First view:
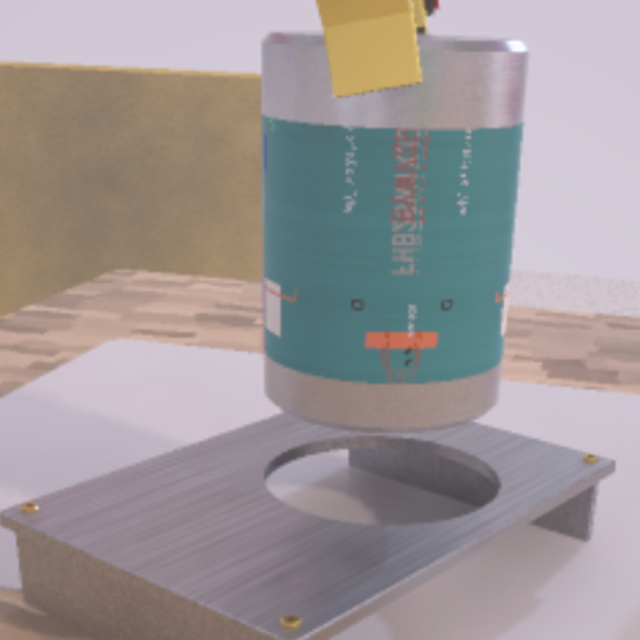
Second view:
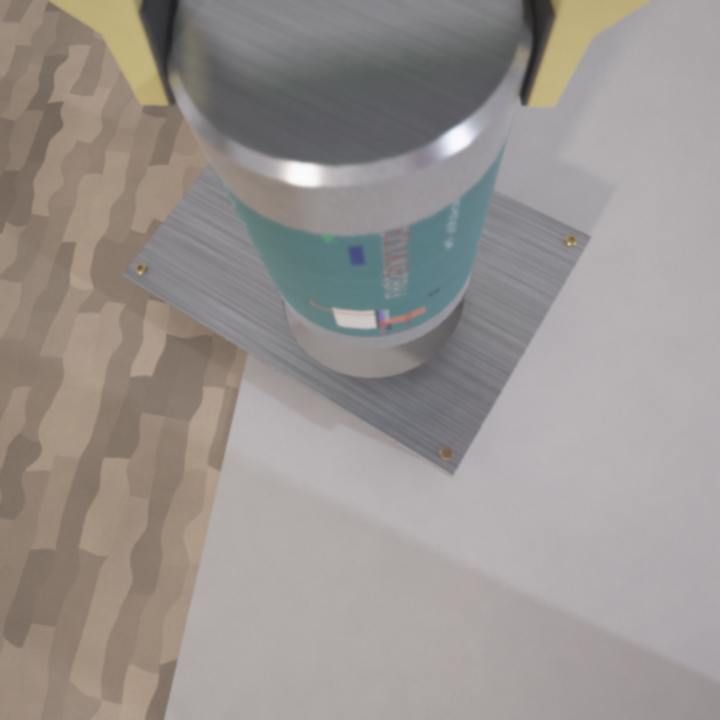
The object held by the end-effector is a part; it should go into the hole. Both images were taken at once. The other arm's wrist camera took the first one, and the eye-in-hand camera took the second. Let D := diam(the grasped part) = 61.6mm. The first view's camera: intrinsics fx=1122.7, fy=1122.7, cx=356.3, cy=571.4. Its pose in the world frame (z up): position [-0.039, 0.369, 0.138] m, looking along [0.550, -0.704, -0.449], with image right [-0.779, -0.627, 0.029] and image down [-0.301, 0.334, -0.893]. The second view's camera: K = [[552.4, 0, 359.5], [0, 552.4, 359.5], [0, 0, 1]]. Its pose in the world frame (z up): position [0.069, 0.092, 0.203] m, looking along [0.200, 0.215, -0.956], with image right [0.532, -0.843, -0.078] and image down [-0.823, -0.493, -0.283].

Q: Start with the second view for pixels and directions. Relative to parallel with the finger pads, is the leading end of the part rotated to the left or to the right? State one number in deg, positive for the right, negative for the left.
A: 5
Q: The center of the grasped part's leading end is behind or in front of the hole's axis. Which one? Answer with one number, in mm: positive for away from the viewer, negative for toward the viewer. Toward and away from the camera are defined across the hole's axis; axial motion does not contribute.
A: 1.1
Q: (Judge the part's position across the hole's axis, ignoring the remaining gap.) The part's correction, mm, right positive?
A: -1.4 mm
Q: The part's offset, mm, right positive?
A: 1.4 mm
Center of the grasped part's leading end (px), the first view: [381, 396]
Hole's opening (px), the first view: [381, 476]
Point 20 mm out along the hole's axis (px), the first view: [384, 405]
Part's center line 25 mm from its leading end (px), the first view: [384, 301]
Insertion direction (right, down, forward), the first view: [-0.03, 0.89, 0.45]
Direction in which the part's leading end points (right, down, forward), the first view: [-0.03, 0.89, 0.45]
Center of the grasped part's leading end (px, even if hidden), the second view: [372, 256]
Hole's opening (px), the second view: [372, 289]
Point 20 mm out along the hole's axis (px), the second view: [368, 263]
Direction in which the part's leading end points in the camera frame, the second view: [0.08, 0.28, 0.96]
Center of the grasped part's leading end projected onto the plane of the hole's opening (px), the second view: [376, 285]
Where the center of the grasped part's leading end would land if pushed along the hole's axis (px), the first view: [377, 474]
